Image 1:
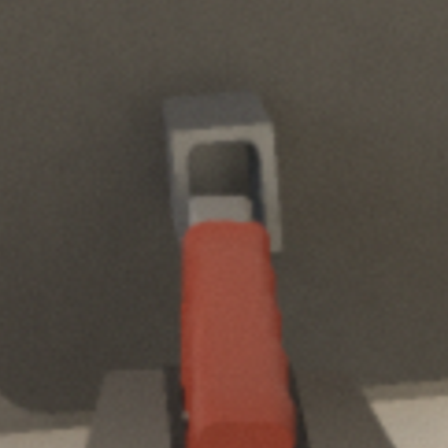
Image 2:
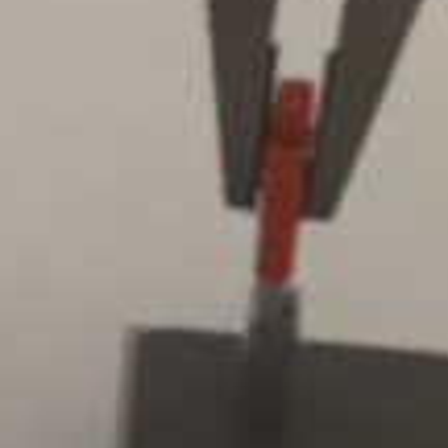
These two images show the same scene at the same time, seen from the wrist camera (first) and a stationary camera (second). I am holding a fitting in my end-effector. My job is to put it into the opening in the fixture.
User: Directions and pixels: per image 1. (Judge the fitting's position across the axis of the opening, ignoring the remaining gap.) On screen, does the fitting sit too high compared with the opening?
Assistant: No
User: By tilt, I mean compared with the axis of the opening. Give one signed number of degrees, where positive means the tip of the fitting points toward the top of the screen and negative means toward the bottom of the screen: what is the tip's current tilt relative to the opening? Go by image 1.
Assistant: 12
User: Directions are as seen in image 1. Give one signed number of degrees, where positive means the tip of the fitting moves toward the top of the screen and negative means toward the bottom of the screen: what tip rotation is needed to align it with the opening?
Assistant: -12
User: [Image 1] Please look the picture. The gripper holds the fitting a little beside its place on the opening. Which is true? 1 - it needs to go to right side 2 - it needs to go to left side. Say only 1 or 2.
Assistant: 1
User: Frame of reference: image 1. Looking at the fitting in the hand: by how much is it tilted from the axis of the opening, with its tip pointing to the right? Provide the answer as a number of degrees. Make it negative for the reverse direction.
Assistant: 1
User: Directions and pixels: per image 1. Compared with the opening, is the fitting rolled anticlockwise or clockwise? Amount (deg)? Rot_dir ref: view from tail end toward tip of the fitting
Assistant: Clockwise, 5 degrees
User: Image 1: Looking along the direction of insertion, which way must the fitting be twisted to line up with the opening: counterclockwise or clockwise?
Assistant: counterclockwise
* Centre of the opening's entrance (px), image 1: (227, 191)
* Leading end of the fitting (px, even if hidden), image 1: (218, 237)
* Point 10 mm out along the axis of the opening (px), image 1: (234, 211)
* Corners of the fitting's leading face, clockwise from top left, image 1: (189, 196), (249, 196), (247, 278), (187, 277)
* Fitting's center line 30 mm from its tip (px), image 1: (231, 384)
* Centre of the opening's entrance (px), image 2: (275, 304)
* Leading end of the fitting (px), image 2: (270, 304)
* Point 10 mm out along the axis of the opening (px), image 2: (282, 263)
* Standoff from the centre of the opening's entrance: 3 mm
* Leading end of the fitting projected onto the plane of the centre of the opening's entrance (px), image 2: (268, 316)
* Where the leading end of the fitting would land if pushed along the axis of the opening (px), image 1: (216, 231)
